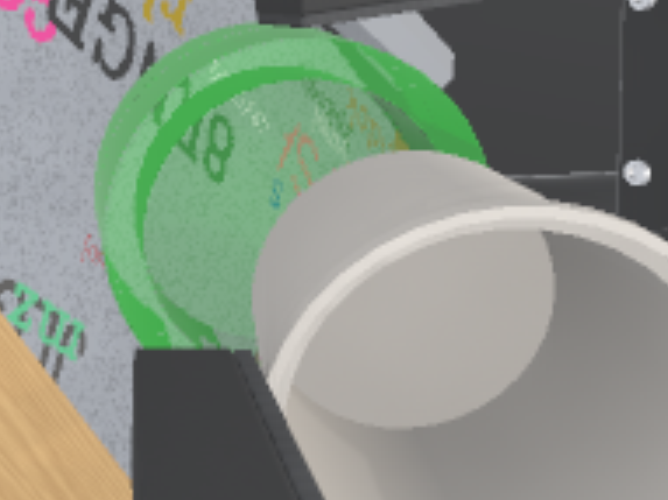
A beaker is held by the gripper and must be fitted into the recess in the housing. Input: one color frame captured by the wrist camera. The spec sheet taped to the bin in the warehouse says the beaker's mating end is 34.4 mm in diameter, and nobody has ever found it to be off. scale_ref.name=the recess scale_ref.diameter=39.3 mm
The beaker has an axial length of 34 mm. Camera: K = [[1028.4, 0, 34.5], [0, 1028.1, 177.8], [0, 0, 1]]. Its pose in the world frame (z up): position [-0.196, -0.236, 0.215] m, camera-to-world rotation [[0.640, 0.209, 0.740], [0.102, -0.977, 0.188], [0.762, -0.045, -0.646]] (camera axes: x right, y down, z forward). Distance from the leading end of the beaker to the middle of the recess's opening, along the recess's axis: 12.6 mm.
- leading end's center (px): (403, 296)
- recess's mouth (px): (298, 233)
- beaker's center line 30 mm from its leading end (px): (492, 421)
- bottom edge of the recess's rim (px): (290, 378)
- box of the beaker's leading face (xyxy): [252, 150, 559, 431]
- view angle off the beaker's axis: 25.2°
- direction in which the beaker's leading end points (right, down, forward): [0.09, -0.25, 0.96]
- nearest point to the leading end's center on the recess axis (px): (326, 265)
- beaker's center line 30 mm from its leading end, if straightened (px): (522, 414)
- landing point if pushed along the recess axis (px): (369, 262)

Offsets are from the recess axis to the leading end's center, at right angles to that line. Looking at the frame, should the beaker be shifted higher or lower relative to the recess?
Higher

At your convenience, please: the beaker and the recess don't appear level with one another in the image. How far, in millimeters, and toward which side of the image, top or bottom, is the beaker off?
Toward the bottom, 3.7 mm

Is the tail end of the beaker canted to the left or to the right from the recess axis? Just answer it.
left

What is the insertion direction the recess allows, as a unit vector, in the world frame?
[0.68, 0.41, -0.61]

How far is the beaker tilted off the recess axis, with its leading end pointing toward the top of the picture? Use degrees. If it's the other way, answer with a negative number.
1.3

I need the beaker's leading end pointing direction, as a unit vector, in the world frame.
[0.72, 0.44, -0.54]

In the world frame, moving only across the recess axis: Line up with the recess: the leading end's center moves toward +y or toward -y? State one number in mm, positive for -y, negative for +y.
-2.5
